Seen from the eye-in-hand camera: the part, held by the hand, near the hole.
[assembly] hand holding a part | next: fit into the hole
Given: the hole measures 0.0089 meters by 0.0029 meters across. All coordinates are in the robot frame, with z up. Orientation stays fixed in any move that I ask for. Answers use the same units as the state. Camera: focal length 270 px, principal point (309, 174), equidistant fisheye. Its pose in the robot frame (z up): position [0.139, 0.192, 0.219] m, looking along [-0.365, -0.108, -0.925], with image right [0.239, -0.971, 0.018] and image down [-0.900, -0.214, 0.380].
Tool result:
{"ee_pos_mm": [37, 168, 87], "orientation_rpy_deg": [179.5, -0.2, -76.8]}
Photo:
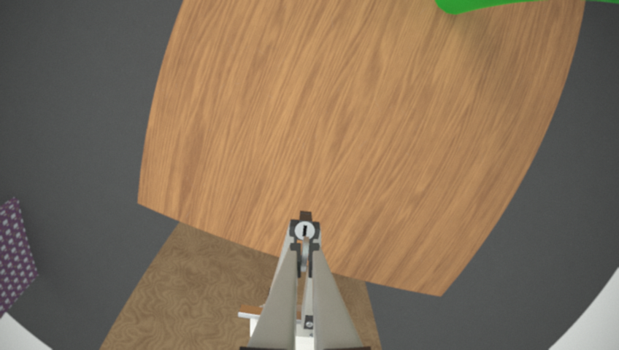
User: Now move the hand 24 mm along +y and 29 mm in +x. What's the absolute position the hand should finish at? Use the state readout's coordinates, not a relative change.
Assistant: [66, 192, 87]
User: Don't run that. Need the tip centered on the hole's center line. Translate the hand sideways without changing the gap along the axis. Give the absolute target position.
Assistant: [44, 169, 85]
